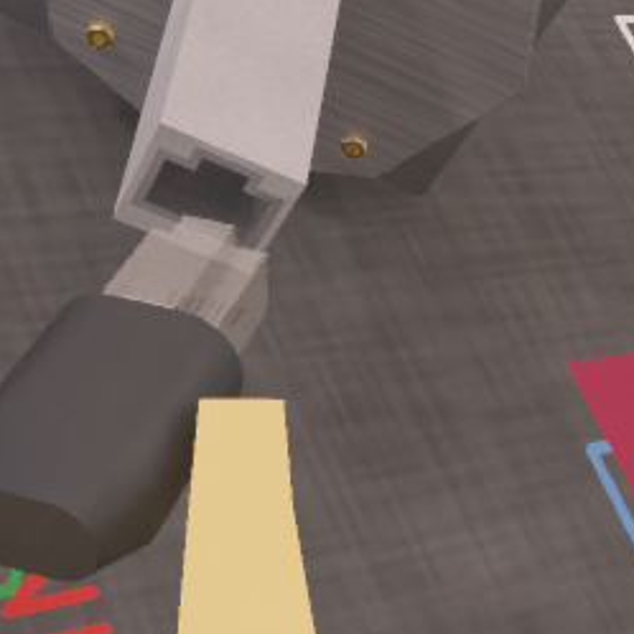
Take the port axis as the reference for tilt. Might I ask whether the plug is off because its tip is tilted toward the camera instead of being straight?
No

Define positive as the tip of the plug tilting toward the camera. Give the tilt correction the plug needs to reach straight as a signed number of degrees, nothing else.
11.8

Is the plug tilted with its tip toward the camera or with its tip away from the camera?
It's tilted 11.8° with its tip away from the camera.

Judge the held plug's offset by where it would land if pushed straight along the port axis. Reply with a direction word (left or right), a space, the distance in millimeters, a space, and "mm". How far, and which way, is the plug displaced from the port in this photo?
right 1.9 mm

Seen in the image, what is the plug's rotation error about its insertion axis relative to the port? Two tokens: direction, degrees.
anticlockwise 24.9

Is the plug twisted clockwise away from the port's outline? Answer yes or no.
No

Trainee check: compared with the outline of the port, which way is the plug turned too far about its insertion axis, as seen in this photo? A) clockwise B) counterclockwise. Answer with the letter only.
B

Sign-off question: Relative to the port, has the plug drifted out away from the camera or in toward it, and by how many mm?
In toward the camera, 8.6 mm

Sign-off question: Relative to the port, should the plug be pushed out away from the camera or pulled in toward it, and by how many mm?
Out away from the camera, 8.6 mm

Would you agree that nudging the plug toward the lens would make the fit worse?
Yes

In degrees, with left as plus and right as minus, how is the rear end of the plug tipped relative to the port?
+13.9°

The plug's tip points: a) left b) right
b

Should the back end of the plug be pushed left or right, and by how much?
Right, 13.9°
